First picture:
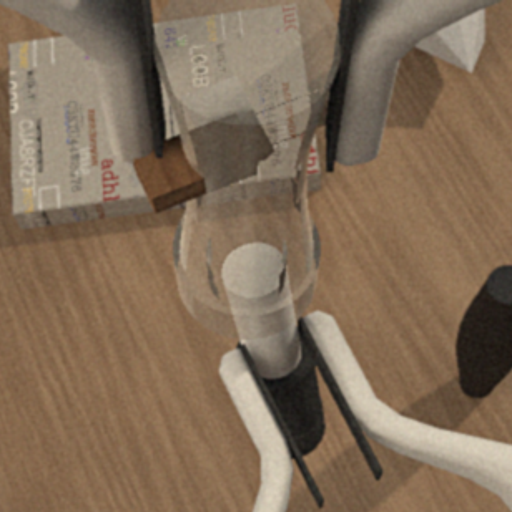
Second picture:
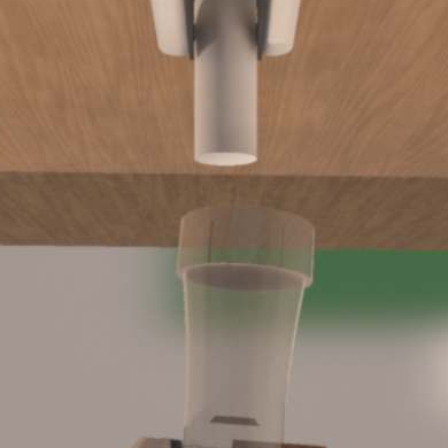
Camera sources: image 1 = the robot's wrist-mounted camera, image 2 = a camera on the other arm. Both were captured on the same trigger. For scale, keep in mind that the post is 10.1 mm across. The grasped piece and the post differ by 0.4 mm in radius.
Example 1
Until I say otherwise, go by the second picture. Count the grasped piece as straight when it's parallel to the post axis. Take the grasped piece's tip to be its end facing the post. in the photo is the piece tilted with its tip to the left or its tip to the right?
right
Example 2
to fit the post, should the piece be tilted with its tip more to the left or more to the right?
left
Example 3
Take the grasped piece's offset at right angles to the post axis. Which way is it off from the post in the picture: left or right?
Right
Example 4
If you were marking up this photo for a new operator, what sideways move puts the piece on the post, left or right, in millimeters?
Left, 3.4 mm
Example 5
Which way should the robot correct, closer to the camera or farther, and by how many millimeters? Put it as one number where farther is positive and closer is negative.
+8.1 mm
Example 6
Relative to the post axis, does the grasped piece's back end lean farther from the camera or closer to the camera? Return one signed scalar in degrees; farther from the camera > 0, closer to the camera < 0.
-10
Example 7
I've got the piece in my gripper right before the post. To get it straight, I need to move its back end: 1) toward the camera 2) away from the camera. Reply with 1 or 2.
2
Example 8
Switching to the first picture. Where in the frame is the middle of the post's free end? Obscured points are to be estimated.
x=253, y=269
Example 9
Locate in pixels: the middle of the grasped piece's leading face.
x=246, y=275
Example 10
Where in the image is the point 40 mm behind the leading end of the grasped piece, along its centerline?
x=247, y=102
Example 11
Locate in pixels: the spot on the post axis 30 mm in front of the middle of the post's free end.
x=223, y=138
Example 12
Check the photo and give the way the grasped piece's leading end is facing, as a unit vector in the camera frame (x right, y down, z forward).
[0.00, 0.29, 0.96]
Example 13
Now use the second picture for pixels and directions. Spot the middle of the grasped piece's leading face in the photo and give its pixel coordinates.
x=247, y=225
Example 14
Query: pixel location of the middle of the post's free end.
x=225, y=159
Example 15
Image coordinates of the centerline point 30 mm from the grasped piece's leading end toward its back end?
x=233, y=433
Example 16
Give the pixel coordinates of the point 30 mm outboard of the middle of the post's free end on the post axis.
x=225, y=346
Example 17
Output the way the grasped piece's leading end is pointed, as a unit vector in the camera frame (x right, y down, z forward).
[0.07, -0.97, 0.24]
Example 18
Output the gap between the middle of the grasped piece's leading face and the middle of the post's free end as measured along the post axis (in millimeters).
11.6 mm
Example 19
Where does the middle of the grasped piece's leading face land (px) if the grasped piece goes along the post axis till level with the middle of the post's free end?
x=247, y=148
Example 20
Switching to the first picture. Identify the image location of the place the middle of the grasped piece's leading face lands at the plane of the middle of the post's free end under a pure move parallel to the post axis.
x=257, y=318
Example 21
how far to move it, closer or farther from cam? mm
farther, 8.7 mm
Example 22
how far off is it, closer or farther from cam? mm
closer, 8.7 mm
